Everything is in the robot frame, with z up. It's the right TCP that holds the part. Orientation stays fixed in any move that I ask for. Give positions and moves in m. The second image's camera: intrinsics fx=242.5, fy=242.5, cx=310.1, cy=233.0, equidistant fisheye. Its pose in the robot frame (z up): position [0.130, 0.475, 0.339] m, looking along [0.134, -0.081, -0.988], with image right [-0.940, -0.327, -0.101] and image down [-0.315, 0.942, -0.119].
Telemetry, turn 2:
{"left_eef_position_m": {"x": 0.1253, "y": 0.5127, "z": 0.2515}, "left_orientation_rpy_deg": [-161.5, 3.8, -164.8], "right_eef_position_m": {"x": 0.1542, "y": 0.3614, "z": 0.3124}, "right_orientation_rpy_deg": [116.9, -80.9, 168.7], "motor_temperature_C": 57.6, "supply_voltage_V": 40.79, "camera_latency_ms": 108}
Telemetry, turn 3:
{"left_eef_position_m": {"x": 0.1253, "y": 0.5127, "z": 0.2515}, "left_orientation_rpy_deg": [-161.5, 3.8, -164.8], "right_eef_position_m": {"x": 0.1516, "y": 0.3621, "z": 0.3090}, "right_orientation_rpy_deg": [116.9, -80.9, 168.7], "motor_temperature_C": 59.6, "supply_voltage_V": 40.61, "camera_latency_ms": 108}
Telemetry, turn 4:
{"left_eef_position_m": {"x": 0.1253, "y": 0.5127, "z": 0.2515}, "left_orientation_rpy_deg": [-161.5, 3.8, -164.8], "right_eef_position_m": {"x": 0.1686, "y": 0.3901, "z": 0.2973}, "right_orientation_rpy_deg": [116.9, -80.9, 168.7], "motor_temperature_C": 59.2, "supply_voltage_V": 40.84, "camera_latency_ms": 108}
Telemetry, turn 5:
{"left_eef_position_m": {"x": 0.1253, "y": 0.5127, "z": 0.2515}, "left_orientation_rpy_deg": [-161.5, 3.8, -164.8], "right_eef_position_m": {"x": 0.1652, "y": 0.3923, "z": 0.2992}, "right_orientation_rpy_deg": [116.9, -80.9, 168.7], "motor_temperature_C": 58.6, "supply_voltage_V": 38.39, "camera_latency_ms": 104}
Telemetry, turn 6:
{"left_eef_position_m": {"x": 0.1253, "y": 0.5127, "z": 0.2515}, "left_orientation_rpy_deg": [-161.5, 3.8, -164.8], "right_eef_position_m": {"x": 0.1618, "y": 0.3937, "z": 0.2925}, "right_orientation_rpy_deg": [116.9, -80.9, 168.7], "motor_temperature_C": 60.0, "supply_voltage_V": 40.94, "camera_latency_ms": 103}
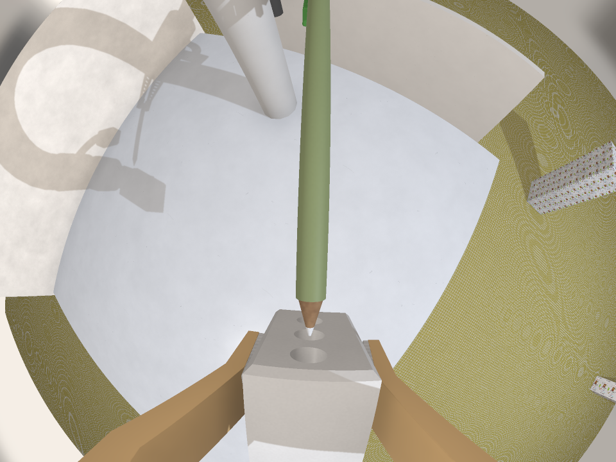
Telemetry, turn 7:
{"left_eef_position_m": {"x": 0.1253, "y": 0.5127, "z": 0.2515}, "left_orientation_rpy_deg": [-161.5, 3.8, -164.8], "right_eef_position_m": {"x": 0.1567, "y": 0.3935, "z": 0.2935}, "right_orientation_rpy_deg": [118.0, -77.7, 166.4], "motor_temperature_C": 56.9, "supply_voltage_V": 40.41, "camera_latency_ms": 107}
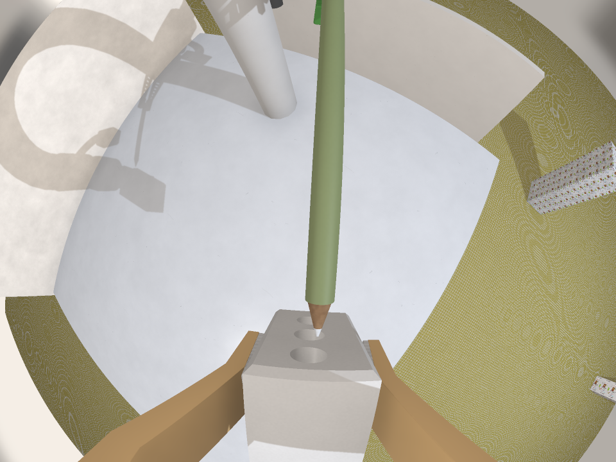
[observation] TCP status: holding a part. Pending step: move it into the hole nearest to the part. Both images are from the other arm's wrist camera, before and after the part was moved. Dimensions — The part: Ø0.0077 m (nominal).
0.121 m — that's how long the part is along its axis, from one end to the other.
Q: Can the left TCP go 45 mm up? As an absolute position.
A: {"x": 0.1253, "y": 0.5127, "z": 0.2965}
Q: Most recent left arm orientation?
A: [-161.5, 3.8, -164.8]
